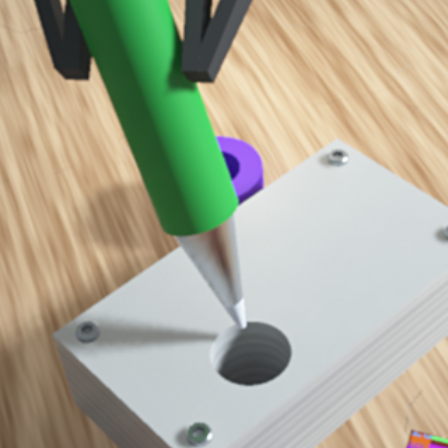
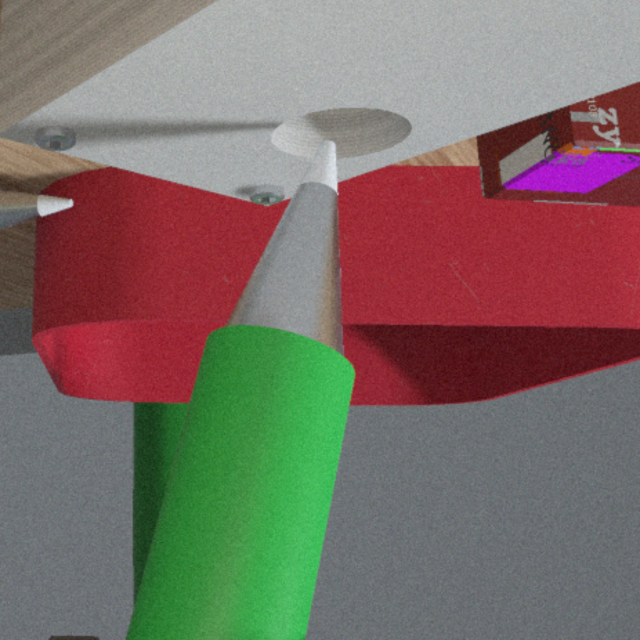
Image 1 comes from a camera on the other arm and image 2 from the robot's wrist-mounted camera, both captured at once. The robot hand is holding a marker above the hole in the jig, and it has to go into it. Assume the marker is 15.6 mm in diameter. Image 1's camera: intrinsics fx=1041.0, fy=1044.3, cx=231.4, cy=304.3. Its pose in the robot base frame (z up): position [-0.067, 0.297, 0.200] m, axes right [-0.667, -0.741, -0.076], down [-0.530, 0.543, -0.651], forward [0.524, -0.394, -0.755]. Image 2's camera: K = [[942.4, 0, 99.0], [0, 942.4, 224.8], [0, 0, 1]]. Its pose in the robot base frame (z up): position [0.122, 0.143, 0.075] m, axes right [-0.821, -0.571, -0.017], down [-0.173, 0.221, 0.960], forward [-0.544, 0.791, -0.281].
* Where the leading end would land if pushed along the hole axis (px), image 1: [243, 335]
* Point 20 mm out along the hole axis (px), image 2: [349, 294]
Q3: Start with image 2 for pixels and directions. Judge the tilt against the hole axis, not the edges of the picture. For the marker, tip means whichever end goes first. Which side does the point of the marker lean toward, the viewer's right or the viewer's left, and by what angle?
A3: The viewer's right, 13°
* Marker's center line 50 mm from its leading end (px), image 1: [160, 110]
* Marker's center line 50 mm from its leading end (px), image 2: [229, 572]
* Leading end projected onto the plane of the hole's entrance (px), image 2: [327, 121]
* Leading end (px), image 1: [242, 326]
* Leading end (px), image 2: [328, 144]
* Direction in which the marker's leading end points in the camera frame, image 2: [0.29, -0.85, 0.44]
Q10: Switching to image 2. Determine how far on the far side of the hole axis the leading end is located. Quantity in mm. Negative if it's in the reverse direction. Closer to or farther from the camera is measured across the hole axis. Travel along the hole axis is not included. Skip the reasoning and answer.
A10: -4.7
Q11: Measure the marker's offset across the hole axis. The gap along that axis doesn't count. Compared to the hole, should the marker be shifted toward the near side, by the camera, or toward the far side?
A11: Toward the far side, 4.7 mm.
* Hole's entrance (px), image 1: [250, 352]
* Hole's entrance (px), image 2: [340, 134]
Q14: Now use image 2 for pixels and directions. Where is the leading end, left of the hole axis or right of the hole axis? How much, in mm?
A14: Left, 1.5 mm
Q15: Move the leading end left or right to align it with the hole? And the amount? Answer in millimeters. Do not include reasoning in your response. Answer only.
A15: Right, 1.5 mm
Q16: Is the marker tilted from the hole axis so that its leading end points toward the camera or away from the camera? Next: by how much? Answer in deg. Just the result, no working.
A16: Away, 15°
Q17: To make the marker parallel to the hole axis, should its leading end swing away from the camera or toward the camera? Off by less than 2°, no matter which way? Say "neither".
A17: Toward
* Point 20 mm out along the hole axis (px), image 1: [244, 288]
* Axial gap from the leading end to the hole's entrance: 2.9 mm
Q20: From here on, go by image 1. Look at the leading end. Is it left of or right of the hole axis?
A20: Left
